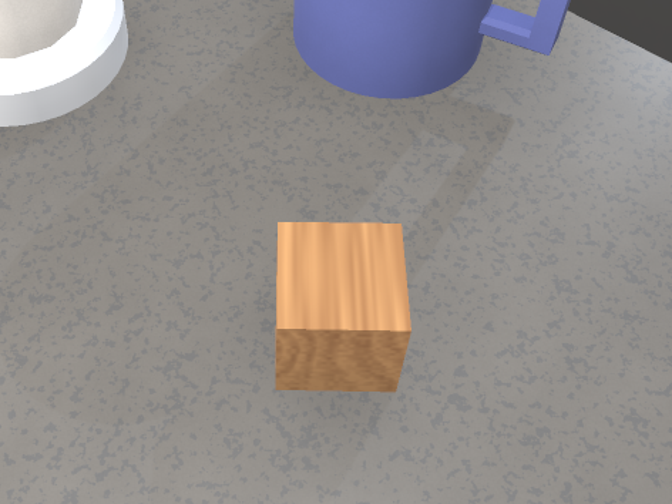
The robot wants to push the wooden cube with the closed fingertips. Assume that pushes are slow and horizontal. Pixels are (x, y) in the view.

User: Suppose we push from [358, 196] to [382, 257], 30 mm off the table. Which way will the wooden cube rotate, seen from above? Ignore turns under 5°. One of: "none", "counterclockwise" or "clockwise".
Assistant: clockwise
